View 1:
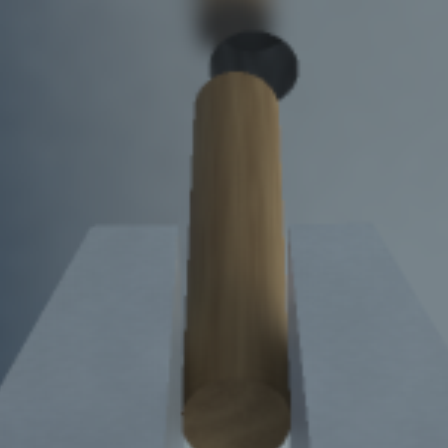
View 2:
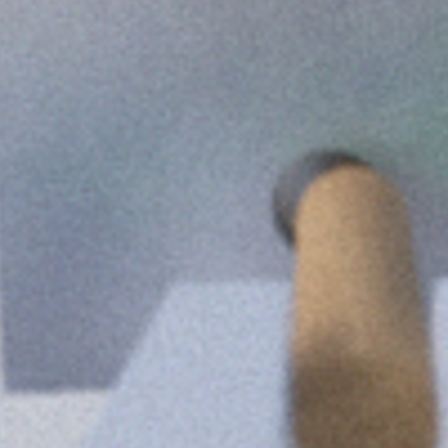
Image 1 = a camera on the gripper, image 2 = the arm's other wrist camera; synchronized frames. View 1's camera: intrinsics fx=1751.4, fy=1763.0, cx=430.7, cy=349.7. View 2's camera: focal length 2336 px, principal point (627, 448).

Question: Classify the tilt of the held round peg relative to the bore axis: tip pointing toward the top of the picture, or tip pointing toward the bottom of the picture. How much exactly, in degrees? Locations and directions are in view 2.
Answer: up, 6 deg
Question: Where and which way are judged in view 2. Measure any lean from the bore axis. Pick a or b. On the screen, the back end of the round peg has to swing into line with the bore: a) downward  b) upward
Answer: b
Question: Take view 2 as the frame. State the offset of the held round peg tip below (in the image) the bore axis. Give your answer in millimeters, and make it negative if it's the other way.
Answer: 0
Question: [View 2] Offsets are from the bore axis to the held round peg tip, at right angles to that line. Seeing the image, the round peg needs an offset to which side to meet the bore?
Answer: The left
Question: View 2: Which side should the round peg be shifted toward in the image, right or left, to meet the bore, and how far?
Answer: Left, 2 mm
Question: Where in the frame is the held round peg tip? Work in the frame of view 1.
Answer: (236, 110)
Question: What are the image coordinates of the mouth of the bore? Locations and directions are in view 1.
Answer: (253, 69)
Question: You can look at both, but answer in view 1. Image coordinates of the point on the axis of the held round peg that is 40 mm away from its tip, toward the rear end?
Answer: (236, 386)
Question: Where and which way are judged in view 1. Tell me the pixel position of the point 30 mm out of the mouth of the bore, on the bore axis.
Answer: (261, 284)
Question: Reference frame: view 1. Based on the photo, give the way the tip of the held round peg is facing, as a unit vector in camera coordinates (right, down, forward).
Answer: [-0.09, -0.58, 0.81]
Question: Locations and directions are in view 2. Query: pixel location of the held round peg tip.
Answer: (354, 221)
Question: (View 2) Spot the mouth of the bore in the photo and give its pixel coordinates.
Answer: (330, 207)
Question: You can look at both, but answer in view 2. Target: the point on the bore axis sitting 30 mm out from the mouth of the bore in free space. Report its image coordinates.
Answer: (325, 266)
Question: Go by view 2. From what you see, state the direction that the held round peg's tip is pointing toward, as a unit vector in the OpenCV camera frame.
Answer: [-0.12, -0.32, 0.94]
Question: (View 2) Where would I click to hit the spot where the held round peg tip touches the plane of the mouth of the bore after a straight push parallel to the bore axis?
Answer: (354, 210)
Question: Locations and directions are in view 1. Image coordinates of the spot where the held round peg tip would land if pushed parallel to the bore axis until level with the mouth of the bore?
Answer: (235, 67)
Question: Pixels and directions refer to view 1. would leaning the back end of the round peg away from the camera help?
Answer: yes
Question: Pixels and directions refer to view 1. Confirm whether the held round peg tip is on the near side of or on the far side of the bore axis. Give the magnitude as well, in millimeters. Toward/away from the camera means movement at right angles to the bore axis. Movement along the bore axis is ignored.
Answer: 0 mm
